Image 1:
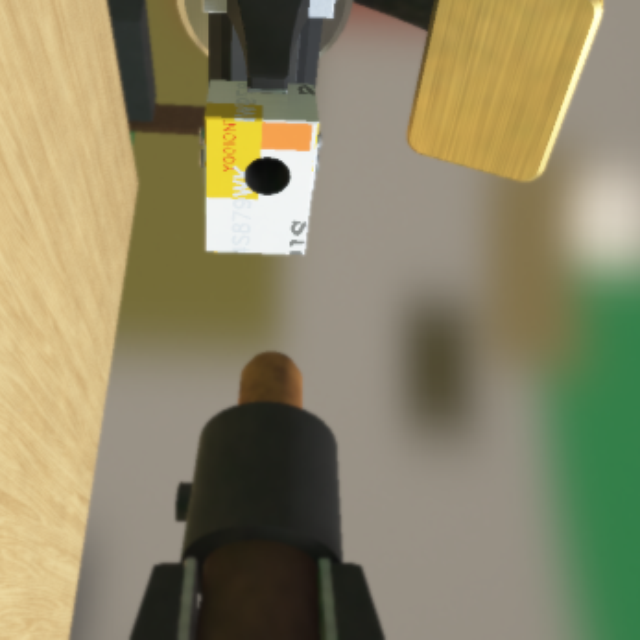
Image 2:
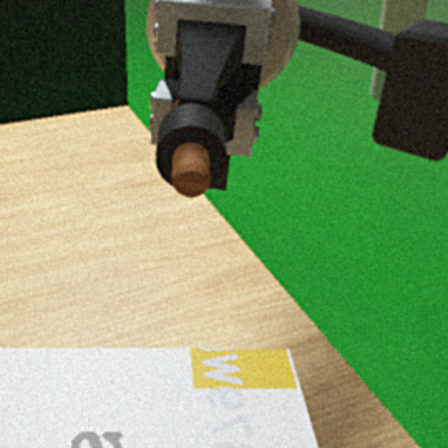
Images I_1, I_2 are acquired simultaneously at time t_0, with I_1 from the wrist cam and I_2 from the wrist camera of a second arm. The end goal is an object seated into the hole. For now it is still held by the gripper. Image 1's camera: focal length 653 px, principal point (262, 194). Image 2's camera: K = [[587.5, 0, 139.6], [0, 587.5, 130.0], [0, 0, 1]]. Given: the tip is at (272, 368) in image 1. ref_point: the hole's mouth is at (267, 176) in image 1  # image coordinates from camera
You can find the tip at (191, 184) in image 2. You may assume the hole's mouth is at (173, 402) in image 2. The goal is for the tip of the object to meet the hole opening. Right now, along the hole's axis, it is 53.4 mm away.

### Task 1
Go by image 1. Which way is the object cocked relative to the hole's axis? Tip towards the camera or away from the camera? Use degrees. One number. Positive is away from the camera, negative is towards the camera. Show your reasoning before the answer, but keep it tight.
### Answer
Tip at (272, 368)
30 mm back along its center line: (259, 605)
If it were straight, that would be at (273, 617)
The difference has a component of 9.8 px towards the camera
At about 4.34 px/mm, that's 9.8 / 4.34 = 2.3 mm
Its rear end leans asin(2.3 / 30) = 4° that way, so its tip points away from the camera
=> 4
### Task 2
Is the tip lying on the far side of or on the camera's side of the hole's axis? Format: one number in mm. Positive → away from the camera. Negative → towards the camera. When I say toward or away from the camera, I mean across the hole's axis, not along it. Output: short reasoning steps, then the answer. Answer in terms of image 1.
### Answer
Image 1: tip at (272, 368), hole at (267, 176)
Image 2: tip at (191, 184), hole at (173, 402)
Let g be the gap along the axis, d the offset away from image 1's camera, and s the offset to the right in image 1
s ≈ 0.6 mm
In image 1 it looks 25.8 mm out along the axis: 0.58 g + 0.82 d = 25.8
In image 2 it looks 40.8 mm out along the axis: 0.76 g + 0.08 d + 0.64 s = 40.8
Solving: g = 53.9 mm, d = -6.6 mm
=> -6.6
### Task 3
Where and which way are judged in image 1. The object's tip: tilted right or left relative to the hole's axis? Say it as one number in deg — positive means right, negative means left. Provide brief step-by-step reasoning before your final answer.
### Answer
Tip at (272, 368)
30 mm back along its center line: (259, 605)
If it were straight, that would be at (273, 617)
The difference has a component of 14.1 px left
At about 10.33 px/mm, that's 14.1 / 10.33 = 1.4 mm
Its rear end leans asin(1.4 / 30) = 3° that way, so its tip points right
=> 3
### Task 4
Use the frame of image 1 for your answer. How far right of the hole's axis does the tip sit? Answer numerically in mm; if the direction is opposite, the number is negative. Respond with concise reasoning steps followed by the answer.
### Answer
Tip at (272, 368), hole at (267, 176)
Gap along the axis ≈ 53.4 mm
Pushed straight in, it lands at (270, 151)
Its miss has a component of 3.1 px right
Scale that way ≈ 4.93 px/mm
Offset = 3.1 / 4.93 = 0.6 mm
=> 0.6
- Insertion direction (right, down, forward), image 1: [0.01, -0.60, 0.80]
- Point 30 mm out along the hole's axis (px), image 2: (165, 255)
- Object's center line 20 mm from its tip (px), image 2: (190, 145)
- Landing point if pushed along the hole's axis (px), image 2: (222, 401)
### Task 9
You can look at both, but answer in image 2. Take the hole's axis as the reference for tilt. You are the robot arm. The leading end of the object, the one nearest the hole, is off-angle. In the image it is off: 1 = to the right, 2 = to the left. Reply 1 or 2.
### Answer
2
